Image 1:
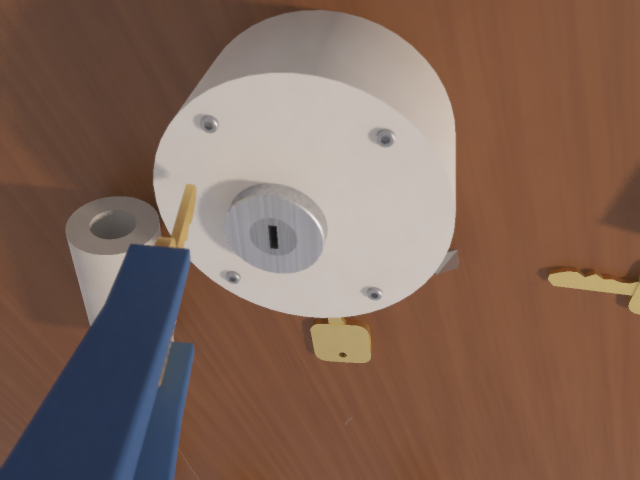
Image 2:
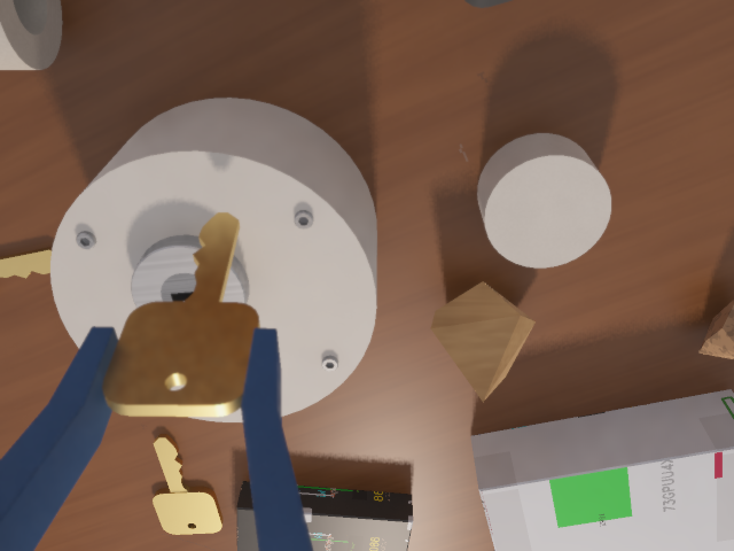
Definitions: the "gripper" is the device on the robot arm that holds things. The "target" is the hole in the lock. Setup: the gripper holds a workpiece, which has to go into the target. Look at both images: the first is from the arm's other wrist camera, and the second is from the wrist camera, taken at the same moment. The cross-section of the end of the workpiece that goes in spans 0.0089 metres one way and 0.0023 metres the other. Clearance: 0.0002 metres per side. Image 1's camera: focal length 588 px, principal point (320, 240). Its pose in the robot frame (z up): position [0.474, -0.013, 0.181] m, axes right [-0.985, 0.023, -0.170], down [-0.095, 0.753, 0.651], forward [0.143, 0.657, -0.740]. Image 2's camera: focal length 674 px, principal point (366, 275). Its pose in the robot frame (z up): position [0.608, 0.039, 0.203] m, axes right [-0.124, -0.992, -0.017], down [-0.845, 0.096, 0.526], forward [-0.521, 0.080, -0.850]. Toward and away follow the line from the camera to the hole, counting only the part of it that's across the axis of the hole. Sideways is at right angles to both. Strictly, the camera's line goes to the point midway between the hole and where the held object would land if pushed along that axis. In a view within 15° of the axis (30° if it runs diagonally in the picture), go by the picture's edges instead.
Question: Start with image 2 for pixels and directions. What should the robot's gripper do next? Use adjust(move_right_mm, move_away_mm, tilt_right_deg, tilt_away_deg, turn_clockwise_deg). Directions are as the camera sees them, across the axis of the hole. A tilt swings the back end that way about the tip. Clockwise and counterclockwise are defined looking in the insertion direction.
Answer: adjust(-0.1, 27.7, -5, -8, -7)
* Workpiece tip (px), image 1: (192, 190)
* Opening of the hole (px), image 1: (273, 237)
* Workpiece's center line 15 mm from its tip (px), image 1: (183, 223)
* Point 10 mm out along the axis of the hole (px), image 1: (265, 259)
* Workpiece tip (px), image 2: (223, 216)
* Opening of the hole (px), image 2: (188, 296)
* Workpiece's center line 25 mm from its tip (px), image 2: (205, 282)
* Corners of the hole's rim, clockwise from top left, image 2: (170, 293), (203, 290), (206, 298), (172, 301)
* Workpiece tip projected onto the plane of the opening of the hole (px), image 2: (223, 215)
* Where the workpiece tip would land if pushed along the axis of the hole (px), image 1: (192, 189)
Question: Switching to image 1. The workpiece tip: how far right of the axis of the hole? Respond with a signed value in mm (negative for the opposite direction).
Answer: -27
